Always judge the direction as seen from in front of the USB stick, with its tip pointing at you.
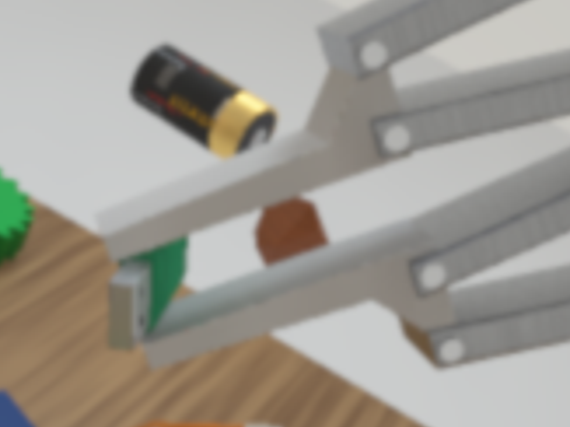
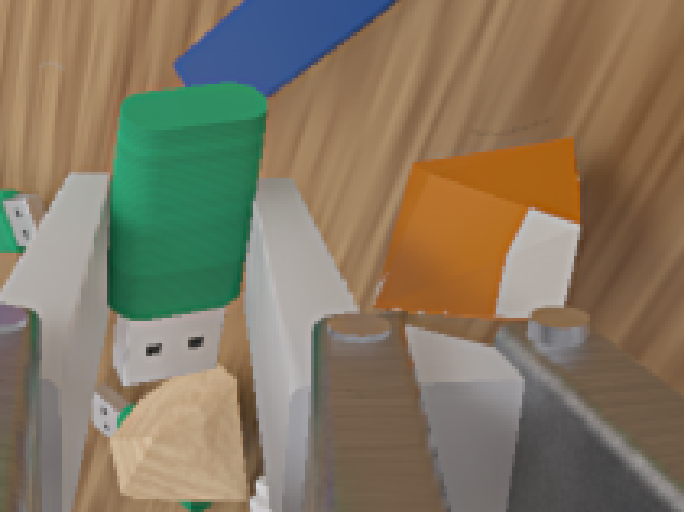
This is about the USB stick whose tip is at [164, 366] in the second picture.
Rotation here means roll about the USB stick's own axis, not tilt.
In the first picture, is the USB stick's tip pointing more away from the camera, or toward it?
Toward

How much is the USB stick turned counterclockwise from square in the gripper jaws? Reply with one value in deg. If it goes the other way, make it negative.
-20

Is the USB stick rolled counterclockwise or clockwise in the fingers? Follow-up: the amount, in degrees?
Clockwise, 20°
